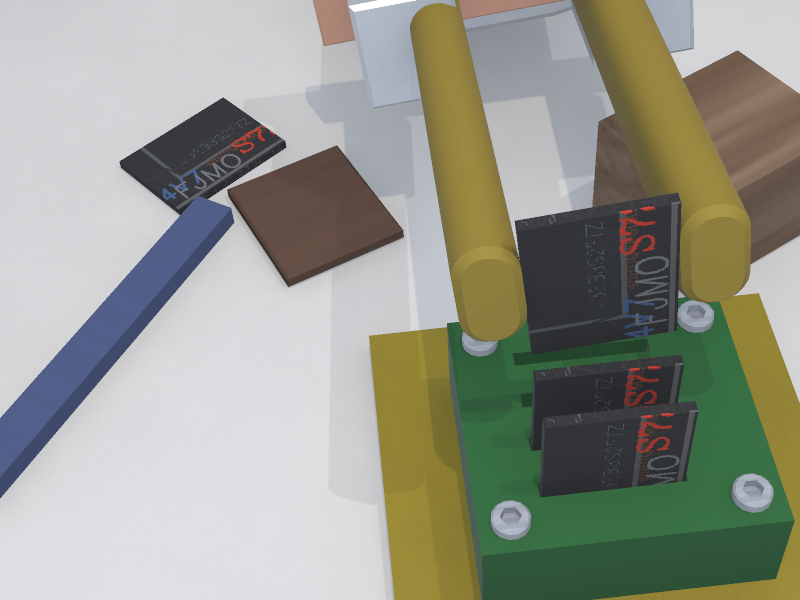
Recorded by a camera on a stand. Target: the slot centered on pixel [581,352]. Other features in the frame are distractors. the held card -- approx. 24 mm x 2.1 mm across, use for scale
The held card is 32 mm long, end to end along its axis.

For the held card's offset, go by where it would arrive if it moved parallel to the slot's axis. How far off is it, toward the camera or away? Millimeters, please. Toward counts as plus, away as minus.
+10.9 mm
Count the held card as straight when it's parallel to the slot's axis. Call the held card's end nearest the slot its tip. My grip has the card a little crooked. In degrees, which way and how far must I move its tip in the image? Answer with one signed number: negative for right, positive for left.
5°
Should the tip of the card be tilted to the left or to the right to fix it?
The tip should be tilted to the left.
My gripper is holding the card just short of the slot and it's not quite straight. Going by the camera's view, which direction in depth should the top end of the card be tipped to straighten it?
Away from the camera
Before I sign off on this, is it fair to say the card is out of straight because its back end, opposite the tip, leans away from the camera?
No
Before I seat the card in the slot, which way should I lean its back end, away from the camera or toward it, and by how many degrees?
Away from the camera, by 4 degrees.
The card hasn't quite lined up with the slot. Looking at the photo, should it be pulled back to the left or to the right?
It should be pulled back to the left.
